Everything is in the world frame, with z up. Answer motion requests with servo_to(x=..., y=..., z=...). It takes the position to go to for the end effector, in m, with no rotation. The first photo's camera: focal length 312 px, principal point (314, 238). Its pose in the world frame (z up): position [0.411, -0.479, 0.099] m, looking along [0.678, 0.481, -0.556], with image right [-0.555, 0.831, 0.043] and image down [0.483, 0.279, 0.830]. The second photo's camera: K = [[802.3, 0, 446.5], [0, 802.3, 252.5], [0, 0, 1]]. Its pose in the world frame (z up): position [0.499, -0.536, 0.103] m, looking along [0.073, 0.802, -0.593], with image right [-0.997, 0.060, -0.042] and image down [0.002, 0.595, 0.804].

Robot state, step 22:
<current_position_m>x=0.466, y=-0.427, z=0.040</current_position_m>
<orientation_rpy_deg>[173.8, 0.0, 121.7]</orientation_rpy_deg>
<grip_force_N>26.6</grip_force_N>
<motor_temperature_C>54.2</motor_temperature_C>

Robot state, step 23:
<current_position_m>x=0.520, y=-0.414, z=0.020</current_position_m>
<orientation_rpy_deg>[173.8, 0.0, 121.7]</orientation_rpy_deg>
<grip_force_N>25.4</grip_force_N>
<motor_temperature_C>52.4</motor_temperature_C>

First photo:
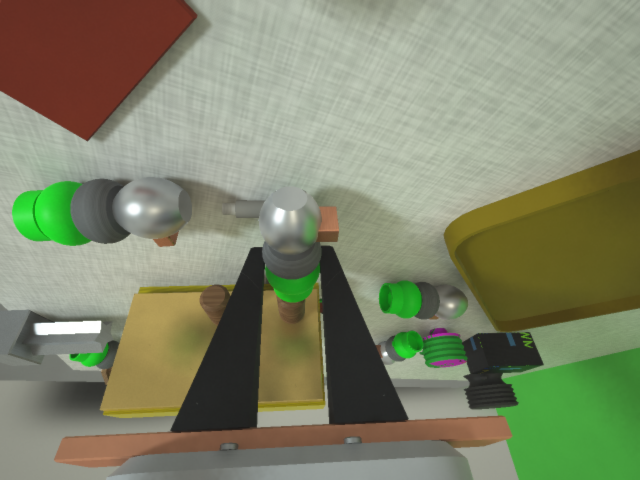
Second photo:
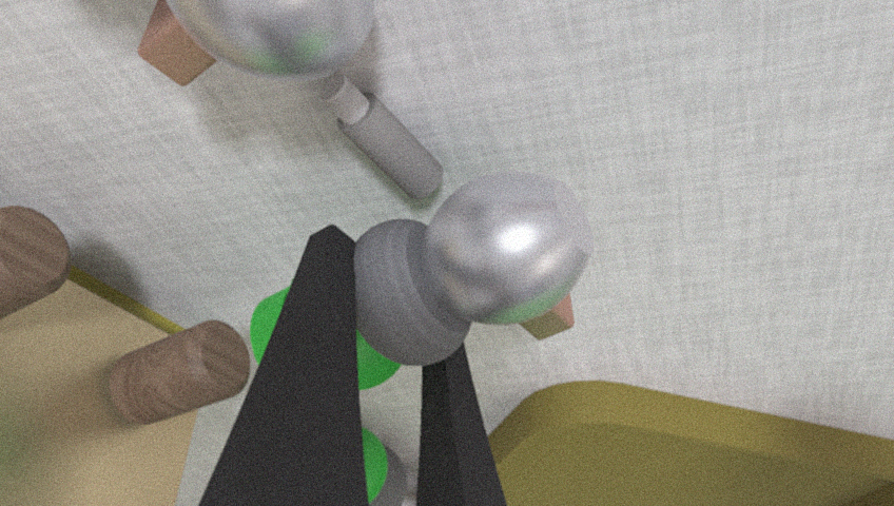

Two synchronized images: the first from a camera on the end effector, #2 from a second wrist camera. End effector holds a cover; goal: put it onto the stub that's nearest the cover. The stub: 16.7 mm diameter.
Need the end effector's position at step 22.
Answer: x=0.466, y=-0.427, z=0.040
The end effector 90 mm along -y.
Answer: servo_to(x=0.520, y=-0.504, z=0.020)
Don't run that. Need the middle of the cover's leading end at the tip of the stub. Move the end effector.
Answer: servo_to(x=0.535, y=-0.407, z=0.018)
